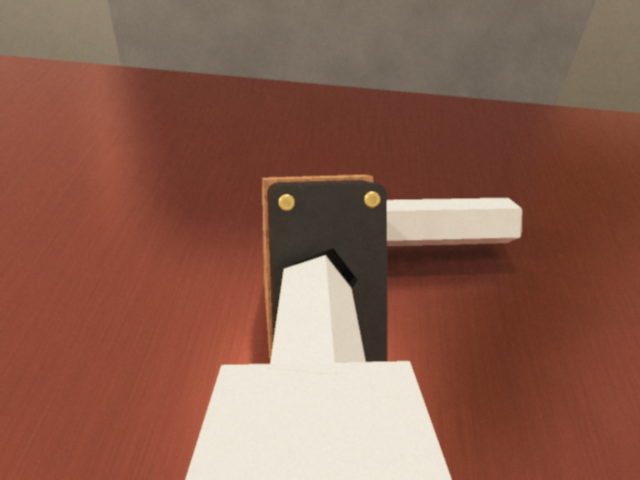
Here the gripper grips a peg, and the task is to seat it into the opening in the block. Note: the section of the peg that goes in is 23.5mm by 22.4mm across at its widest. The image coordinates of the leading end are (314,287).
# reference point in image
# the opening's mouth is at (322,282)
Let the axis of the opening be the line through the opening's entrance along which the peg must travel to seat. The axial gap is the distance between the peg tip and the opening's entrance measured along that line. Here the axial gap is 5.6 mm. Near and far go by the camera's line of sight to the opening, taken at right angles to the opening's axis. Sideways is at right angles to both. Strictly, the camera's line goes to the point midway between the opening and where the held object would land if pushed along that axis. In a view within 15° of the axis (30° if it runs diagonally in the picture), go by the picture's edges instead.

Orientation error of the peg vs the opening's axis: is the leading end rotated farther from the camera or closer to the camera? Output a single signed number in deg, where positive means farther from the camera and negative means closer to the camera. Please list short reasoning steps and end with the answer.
Leading end at (314,287)
50 mm back along its center line: (315,361)
If it were straight, that would be at (340,337)
The difference has a component of 9.7 px farther from the camera
At about 3.77 px/mm, that's 9.7 / 3.77 = 2.6 mm
Its back end leans asin(2.6 / 50) = 3° that way, so its leading end points closer to the camera
Answer: -3

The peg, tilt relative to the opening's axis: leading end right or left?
Right
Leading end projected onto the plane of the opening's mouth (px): (312,283)
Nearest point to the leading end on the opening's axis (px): (325,286)
